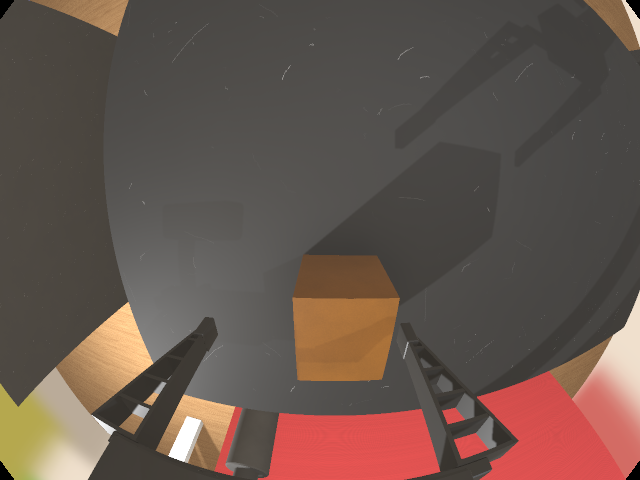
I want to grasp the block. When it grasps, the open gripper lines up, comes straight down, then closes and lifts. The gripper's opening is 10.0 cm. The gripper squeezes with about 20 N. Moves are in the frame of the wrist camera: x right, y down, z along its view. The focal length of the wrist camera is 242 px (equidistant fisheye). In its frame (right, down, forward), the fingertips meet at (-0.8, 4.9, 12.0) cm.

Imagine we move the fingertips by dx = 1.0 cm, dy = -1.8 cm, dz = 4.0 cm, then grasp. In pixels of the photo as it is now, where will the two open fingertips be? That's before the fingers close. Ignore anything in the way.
(250, 283) and (395, 285)

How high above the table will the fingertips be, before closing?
3.2 cm

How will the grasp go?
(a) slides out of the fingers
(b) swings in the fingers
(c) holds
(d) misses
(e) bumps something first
c
